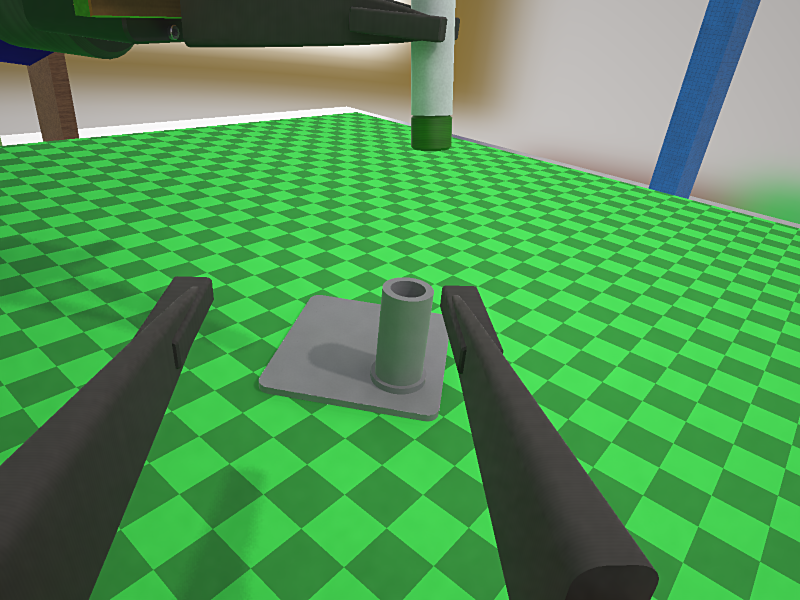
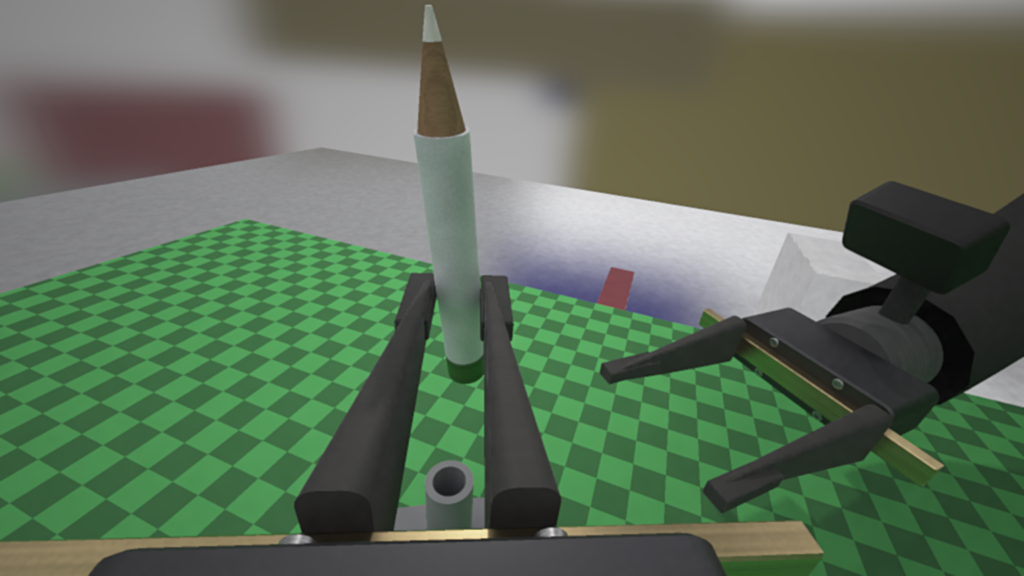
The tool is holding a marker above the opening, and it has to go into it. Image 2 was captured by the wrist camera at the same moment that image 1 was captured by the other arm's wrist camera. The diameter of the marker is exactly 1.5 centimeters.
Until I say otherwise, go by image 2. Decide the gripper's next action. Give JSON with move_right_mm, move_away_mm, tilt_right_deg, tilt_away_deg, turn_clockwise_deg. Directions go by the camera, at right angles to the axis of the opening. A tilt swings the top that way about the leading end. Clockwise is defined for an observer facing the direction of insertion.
{"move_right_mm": -7.1, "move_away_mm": -3.5, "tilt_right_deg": 5, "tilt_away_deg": 7, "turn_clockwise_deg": 0}
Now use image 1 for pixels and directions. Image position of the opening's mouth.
[408, 288]
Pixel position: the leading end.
[431, 149]
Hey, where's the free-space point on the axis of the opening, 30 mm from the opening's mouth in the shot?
[415, 224]
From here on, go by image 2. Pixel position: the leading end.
[467, 371]
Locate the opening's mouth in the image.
[449, 481]
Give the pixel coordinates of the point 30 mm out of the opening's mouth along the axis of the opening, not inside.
[449, 436]
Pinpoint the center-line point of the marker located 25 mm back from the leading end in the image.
[462, 324]
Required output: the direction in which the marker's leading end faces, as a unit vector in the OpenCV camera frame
[0.01, 0.81, 0.59]
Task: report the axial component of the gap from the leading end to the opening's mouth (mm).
62.9
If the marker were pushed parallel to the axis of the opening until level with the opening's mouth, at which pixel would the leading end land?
[464, 473]
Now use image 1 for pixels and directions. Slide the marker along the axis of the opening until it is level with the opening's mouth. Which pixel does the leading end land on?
[412, 297]
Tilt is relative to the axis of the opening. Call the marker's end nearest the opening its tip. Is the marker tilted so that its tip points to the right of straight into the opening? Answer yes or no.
yes
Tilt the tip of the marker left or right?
Left
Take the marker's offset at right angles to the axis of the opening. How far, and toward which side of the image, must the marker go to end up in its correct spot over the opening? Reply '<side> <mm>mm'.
left 2.4mm
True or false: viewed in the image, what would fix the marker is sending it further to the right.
False
